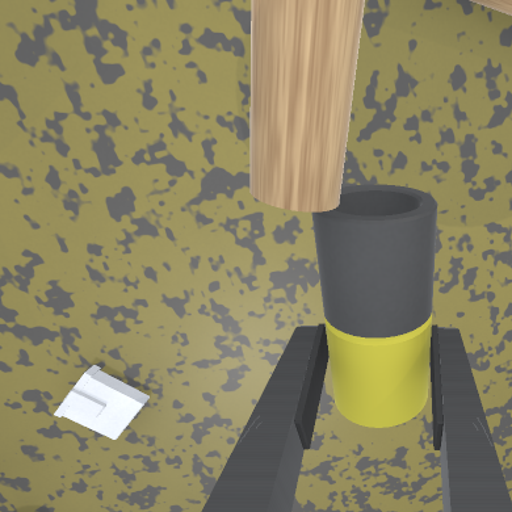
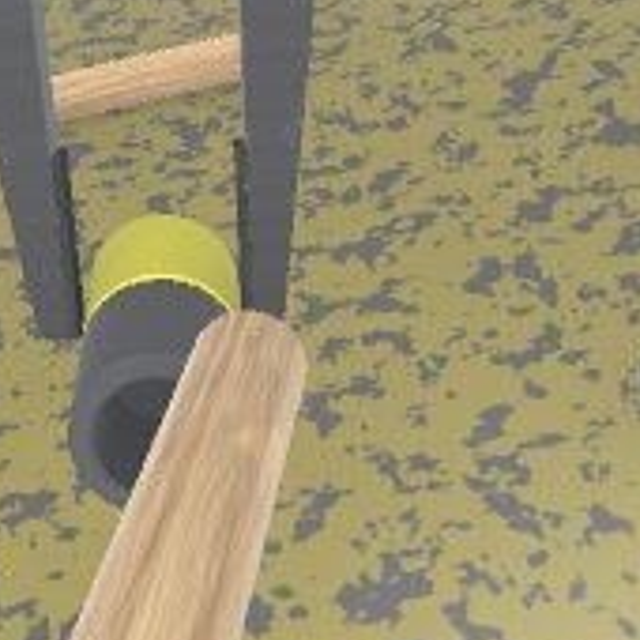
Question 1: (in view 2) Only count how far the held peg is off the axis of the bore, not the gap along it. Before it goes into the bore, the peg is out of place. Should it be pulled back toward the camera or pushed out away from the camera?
Pushed out
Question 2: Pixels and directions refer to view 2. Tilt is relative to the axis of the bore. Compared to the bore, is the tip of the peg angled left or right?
Right.
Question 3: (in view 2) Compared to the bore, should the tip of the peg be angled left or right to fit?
Left.
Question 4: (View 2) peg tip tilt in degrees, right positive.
12
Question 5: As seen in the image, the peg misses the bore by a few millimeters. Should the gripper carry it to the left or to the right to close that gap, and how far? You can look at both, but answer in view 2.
To the left, 8.7 mm
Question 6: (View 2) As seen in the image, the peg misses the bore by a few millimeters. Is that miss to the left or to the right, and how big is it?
To the right, 8.7 mm
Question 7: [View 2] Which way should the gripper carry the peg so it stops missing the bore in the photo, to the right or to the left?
It should carry it to the left.
